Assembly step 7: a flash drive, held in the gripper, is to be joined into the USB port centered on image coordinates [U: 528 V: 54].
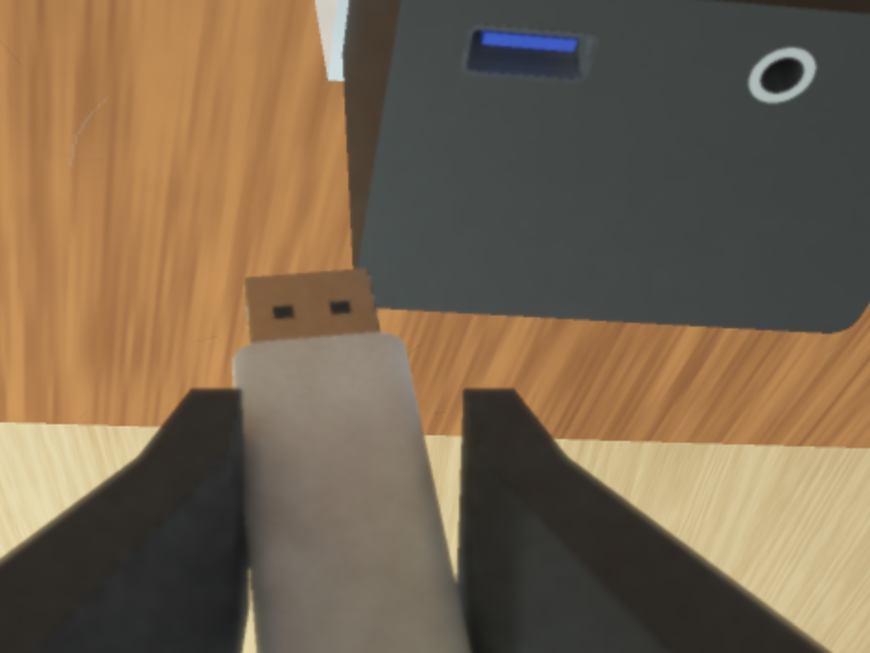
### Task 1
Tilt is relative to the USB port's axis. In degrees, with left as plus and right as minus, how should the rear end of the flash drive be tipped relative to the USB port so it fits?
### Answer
+5°
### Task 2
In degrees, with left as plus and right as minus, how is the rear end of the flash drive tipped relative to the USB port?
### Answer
-5°
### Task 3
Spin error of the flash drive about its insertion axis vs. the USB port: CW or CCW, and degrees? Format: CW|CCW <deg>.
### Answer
CCW 6
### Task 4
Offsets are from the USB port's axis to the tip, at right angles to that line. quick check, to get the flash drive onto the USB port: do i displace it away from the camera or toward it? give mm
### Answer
toward the camera, 5.1 mm
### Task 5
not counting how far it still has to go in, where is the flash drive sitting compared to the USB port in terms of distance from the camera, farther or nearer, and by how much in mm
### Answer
farther, 5.1 mm
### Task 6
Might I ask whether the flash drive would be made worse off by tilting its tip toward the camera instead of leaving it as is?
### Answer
No
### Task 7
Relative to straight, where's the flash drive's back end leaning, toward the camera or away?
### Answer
It's leaning toward the camera.
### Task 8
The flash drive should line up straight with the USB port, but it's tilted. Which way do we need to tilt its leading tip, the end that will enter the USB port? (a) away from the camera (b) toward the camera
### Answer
b
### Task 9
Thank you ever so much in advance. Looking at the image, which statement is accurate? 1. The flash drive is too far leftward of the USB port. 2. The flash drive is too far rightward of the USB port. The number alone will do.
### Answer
1
